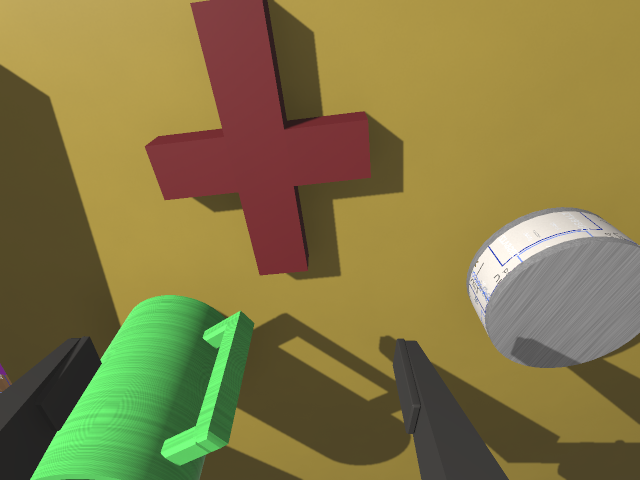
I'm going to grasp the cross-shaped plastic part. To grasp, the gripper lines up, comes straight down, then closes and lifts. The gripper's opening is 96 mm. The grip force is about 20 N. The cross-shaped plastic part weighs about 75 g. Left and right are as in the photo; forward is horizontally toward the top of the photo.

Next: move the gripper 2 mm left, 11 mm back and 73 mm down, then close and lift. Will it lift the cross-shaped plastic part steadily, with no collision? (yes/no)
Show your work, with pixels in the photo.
Open fingertips: (174, 252) and (364, 253)
Their height above the table: 22 mm
Way in: clear.
Between the pads: nothing. They close 6 mm short of it.
Answer: no
